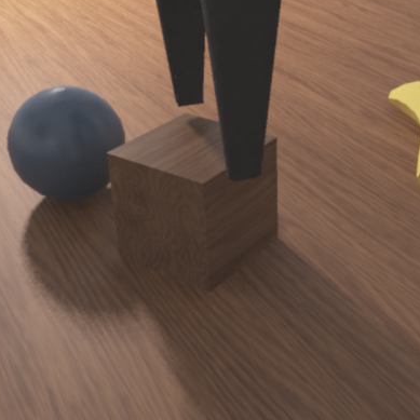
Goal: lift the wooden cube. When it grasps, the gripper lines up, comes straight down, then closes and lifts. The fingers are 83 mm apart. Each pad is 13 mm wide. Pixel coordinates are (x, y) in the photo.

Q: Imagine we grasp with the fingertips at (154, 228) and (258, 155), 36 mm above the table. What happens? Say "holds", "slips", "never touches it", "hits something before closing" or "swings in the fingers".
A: holds
